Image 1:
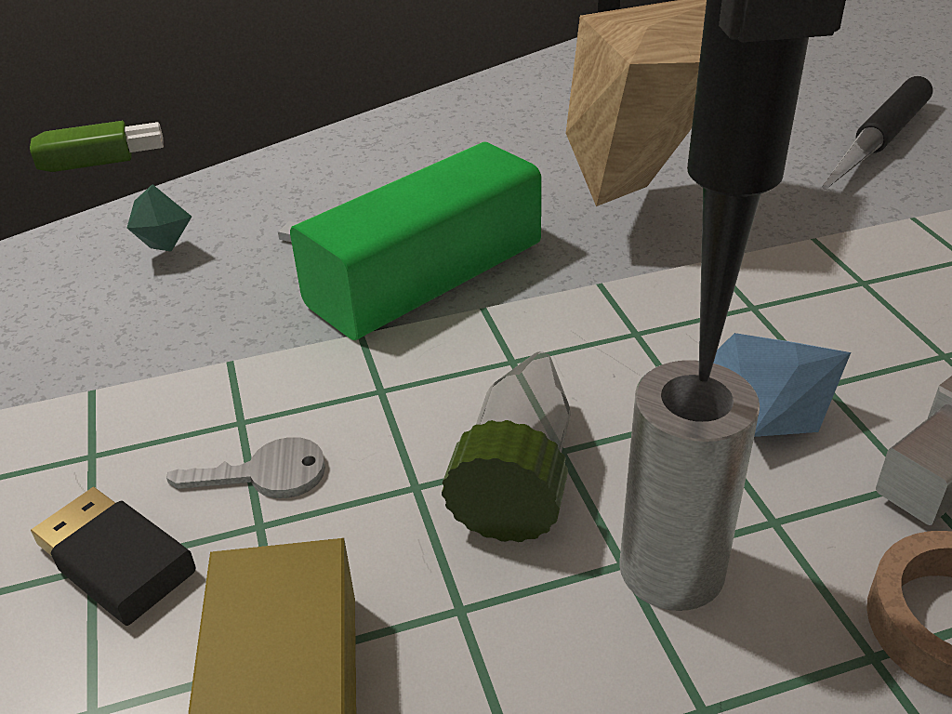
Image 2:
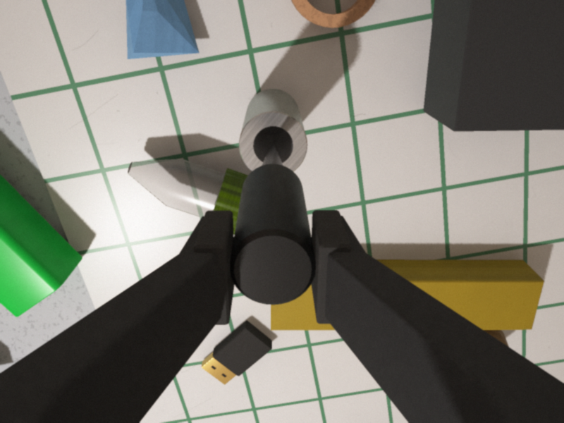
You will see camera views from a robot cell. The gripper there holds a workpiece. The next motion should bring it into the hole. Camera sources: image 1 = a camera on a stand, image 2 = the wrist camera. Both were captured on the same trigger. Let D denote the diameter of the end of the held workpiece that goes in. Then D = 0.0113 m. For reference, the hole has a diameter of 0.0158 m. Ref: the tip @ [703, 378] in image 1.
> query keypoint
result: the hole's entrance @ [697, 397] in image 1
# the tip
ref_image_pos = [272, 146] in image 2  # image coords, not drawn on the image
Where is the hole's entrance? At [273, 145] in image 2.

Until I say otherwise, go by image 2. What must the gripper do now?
It's lined up and straight, so guide it straight in.
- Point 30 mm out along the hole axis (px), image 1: [713, 286]
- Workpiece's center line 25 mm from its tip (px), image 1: [717, 284]
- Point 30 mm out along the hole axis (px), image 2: [273, 169]
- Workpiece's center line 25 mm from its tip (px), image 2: [272, 166]
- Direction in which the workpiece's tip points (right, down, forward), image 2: [-0.02, -0.38, 0.92]
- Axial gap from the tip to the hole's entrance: 5 mm
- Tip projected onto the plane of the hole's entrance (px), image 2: [272, 143]
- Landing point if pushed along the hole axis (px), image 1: [701, 396]
